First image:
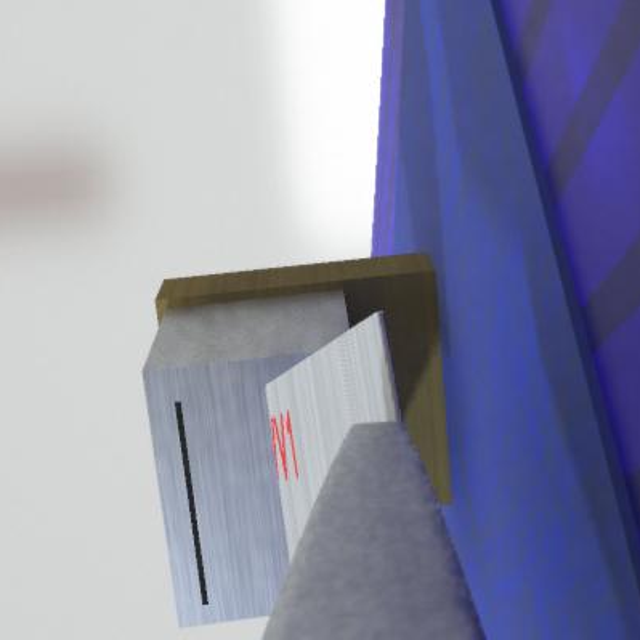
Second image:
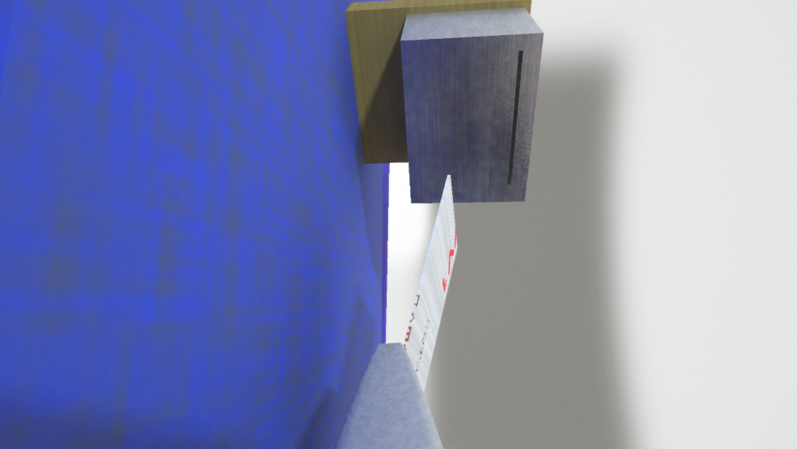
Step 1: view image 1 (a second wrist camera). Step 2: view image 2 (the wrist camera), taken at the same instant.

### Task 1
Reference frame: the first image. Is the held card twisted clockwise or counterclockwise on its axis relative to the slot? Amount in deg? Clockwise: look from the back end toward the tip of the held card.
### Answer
0°
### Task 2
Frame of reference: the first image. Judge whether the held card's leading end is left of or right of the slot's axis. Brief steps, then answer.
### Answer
Tip at [286, 521], slot at [191, 505]
Gap along the axis ≈ 38.2 mm
Pushed straight in, it lands at [286, 431]
Its miss has a component of 86.6 px right
Scale that way ≈ 4.19 px/mm
Offset = 86.6 / 4.19 = 20.7 mm
Final answer: Right
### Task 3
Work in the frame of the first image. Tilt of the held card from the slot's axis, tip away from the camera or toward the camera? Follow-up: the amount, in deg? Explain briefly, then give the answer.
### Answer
Tip at [286, 521]
10 mm back along its center line: [295, 522]
If it were straight, that would be at [285, 550]
The difference has a component of 24.3 px toward the camera
At about 4.77 px/mm, that's 24.3 / 4.77 = 5.1 mm
Its back end leans asin(5.1 / 10) = 31° that way, so its tip points away from the camera
Final answer: Away, 31°
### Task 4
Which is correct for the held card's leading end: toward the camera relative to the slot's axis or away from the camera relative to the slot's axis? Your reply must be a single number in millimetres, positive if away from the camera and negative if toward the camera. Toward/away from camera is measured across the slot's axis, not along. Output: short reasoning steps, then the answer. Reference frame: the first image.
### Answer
The first image: tip at [286, 521], slot at [191, 505]
The second image: tip at [453, 216], slot at [514, 123]
Let g be the gap along the axis, d the offset away from the first image's camera, and s the offset to the right in the first image
s ≈ 20.6 mm
In the first image it looks 0.5 mm out along the axis: 0.52 g + 0.85 d - 0.07 s = 0.5
In the second image it looks 22.1 mm out along the axis: 0.43 g - 0.76 d - 0.49 s = 22.1
Solving: g = 37.9 mm, d = -20.9 mm
Final answer: -20.9
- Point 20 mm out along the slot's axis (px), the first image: [182, 555]
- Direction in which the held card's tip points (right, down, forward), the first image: [-0.29, 0.31, 0.91]
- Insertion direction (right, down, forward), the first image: [-0.11, -0.20, 0.97]
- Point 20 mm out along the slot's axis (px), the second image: [522, 147]
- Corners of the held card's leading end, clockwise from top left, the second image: [447, 176], [450, 177], [457, 245], [455, 245]
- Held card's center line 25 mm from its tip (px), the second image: [436, 284]
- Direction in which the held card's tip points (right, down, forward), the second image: [0.26, -0.88, 0.39]
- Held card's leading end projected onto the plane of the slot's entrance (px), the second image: [450, 163]
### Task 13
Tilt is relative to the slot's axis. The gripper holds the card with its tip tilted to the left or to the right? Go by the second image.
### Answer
The tip is tilted to the right.
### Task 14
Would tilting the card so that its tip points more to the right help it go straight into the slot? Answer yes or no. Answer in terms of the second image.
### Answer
no
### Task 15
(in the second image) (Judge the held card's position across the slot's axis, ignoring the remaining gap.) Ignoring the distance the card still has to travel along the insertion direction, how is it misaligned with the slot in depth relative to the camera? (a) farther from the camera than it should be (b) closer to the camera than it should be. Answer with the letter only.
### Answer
a
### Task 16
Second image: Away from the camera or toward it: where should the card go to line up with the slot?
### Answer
Toward it
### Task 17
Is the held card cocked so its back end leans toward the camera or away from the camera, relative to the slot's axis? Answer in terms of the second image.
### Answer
Away
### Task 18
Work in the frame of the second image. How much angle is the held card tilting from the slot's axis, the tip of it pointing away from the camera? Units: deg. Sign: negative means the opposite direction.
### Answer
-26
